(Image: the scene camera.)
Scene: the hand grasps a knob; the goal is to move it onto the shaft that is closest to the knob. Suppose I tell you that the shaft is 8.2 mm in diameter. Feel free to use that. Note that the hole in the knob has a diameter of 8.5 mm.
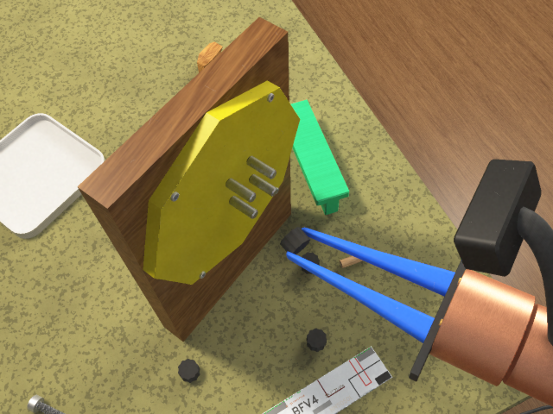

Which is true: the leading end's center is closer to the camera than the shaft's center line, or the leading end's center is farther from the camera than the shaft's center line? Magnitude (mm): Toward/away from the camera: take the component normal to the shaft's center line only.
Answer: Can't tell exactly from this view: probably between 5.0 mm closer and 5.0 mm farther. A closer look or another angle would help.
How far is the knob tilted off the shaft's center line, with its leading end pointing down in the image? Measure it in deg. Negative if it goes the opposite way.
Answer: -15
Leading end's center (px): (289, 235)
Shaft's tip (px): (255, 215)
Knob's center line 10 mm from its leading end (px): (298, 245)
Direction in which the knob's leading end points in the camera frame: [-0.64, -0.72, 0.26]
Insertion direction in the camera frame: [-0.80, -0.51, 0.32]
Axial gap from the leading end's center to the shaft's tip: 32.1 mm
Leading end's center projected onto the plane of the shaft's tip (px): (257, 214)
